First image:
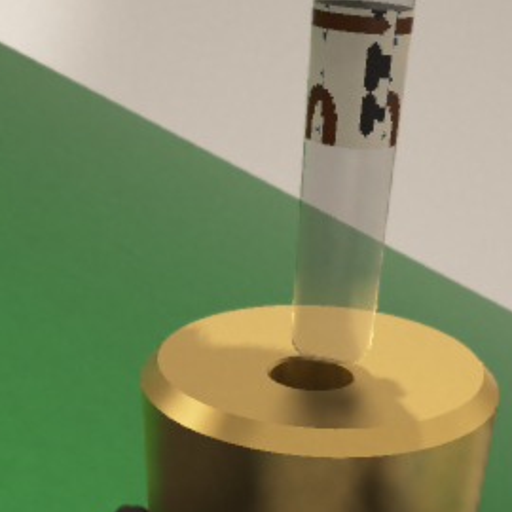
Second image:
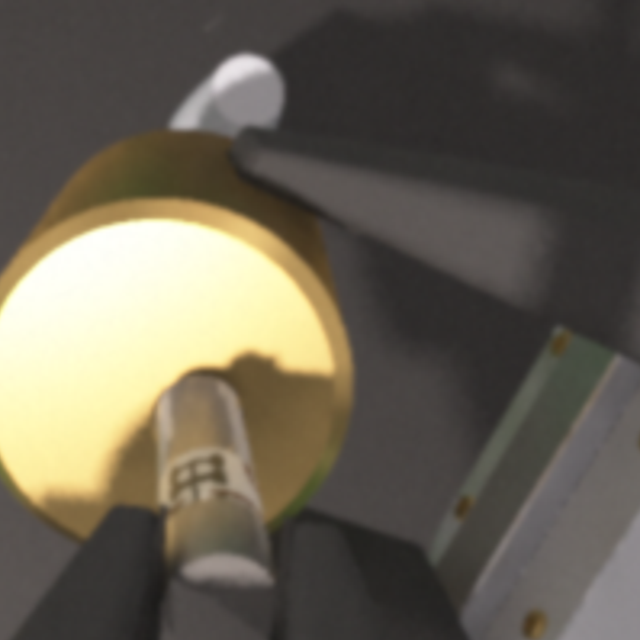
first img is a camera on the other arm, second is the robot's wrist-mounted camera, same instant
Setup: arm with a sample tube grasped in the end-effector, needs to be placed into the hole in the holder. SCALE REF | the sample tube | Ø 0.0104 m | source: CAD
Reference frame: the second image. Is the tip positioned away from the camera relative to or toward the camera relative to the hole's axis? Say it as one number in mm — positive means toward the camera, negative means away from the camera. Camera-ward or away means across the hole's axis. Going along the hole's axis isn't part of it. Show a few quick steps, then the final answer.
The second image: tip at (198, 412), hole at (196, 420)
The first image: tip at (330, 347), hole at (312, 372)
Let g be the gap along the axis, d the offset away from the second image's camera, and s the offset to the right in the second image
s ≈ 0.0 mm
In the second image it looks -1.0 mm out along the axis: 0.34 g + 0.94 d = -1.0
In the first image it looks 3.2 mm out along the axis: 0.92 g - 0.12 d - 0.36 s = 3.2
Solving: g = 3.2 mm, d = -2.2 mm
So: 2.2

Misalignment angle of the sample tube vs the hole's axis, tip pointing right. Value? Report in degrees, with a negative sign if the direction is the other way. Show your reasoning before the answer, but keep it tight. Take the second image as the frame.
Tip at (198, 412)
50 mm back along its center line: (221, 601)
If it were straight, that would be at (177, 598)
The difference has a component of 44.0 px right
At about 11.17 px/mm, that's 44.0 / 11.17 = 3.9 mm
Its rear end leans asin(3.9 / 50) = 4° that way, so its tip points left
So: -4
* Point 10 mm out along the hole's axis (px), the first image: (316, 297)
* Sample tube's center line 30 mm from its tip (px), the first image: (355, 93)
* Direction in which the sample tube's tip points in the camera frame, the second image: [-0.05, -0.35, 0.94]
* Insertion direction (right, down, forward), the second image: [0.03, -0.34, 0.94]
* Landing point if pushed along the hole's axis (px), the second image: (198, 403)
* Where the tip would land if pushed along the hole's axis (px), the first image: (328, 371)
